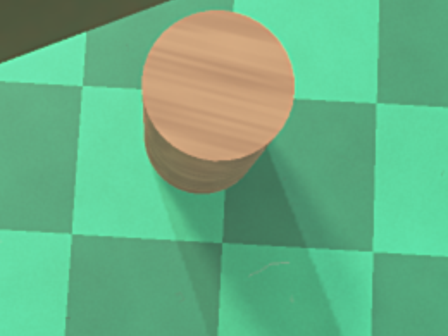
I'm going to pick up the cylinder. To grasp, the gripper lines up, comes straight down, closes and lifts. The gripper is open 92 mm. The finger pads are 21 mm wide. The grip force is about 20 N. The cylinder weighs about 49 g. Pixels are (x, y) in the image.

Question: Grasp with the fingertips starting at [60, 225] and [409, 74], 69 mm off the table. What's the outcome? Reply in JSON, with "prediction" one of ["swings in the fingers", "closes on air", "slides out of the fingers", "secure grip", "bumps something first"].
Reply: {"prediction": "secure grip"}
